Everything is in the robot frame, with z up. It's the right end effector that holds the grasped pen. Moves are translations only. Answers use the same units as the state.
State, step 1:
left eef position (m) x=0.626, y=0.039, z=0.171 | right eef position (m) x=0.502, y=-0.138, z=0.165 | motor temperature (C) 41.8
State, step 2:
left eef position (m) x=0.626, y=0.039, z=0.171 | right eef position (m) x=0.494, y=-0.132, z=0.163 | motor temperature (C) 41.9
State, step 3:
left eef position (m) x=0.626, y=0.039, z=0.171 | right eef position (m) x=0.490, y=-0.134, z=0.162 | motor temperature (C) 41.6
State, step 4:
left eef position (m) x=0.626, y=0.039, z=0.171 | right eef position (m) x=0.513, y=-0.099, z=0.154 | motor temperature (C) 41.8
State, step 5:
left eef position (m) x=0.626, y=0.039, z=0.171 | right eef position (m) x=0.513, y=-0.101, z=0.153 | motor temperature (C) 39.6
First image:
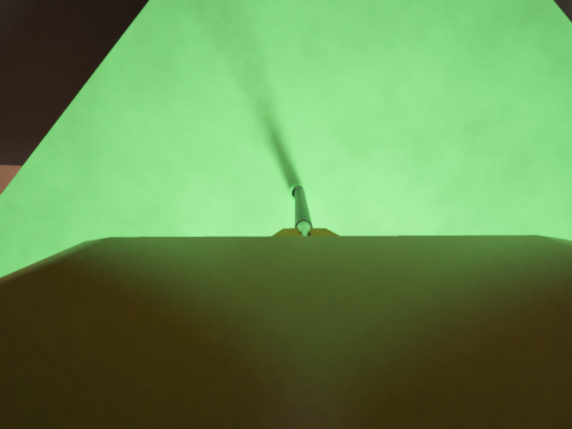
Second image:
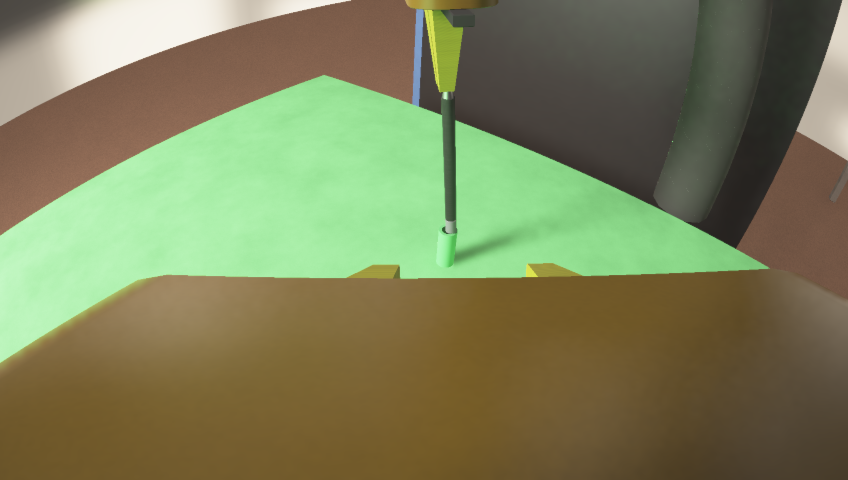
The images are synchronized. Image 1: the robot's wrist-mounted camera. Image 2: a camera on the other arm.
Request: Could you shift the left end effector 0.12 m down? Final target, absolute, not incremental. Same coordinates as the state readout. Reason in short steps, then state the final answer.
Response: Now at x=0.626, y=0.039, z=0.171
Move by x=0.000, y=0.000, z=-0.120
x: 0.626 + 0.000 = 0.626
y: 0.039 + 0.000 = 0.039
z: 0.171 - 0.120 = 0.051
Answer: x=0.626, y=0.039, z=0.051
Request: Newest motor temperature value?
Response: 39.6 C
